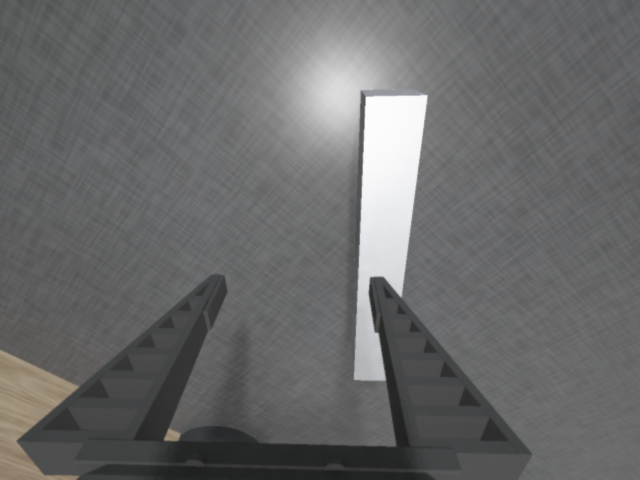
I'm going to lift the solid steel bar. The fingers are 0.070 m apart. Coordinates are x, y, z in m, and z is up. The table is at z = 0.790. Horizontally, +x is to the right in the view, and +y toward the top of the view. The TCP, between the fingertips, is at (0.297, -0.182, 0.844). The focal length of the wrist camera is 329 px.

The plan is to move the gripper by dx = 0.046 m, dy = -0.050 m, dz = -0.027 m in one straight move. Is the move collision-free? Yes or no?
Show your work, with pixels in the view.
Path of the gripper's tip: (297, 284) to (375, 322)
Height above the table: 0.054 m to 0.028 m
Nothing is in the way.
Answer: Yes

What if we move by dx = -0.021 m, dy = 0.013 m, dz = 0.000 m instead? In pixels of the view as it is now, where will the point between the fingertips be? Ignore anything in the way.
(252, 261)

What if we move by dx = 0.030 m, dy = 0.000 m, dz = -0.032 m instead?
(354, 250)

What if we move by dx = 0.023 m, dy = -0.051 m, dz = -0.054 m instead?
(339, 295)
